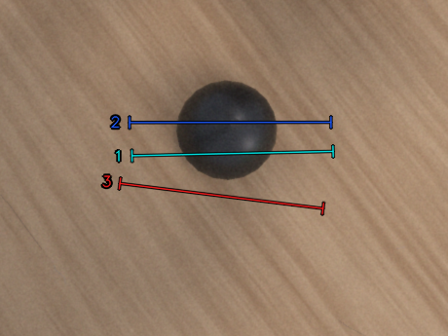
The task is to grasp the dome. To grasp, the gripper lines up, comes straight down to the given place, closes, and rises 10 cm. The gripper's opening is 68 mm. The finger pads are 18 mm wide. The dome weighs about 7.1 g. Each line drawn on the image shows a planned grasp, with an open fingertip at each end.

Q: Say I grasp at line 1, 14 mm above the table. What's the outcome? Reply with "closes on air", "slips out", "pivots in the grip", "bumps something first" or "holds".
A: slips out
